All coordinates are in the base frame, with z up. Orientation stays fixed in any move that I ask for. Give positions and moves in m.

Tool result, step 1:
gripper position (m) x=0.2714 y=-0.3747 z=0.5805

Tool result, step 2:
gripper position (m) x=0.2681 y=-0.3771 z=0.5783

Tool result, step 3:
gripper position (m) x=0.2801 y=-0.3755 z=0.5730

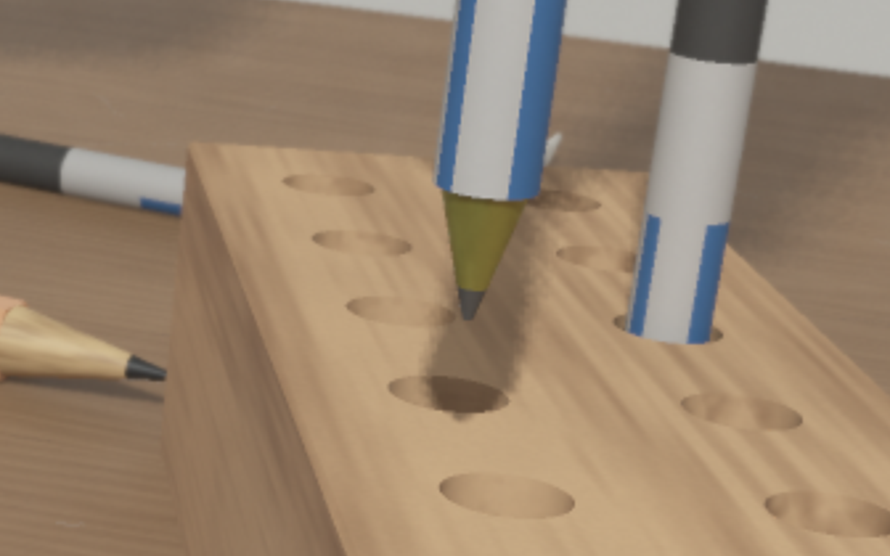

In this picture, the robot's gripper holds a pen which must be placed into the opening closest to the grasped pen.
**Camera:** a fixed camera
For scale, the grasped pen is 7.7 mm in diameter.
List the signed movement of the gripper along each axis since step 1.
x=0.0087 y=-0.0008 z=-0.0075

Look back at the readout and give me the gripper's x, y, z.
x=0.2801 y=-0.3755 z=0.5730
